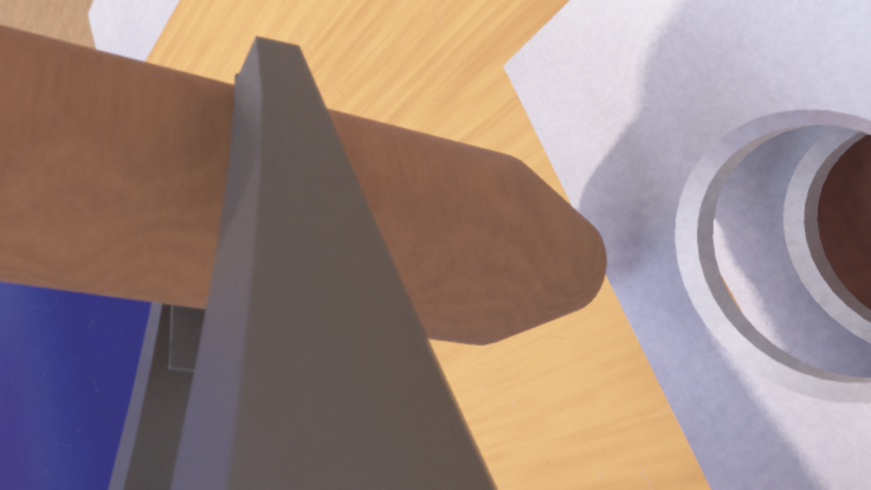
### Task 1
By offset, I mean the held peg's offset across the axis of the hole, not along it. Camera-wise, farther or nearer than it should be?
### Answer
Farther

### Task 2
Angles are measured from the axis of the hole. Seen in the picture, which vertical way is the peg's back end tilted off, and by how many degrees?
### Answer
Up, 15°

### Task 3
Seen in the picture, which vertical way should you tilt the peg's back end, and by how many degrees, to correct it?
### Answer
Down, 15°
